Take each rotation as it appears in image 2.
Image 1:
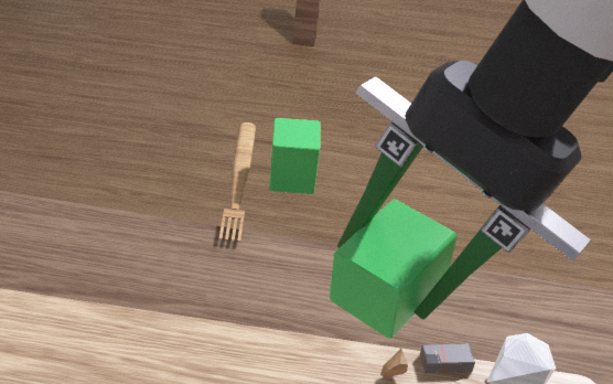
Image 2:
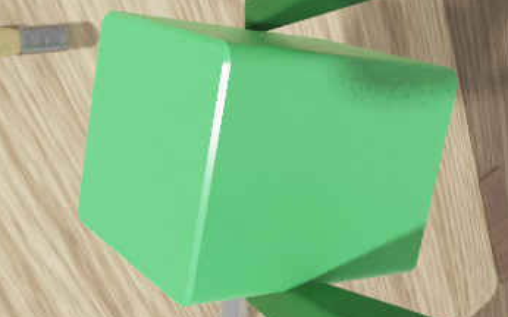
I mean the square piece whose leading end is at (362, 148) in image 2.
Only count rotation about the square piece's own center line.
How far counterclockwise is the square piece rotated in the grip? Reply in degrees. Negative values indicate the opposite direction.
-15
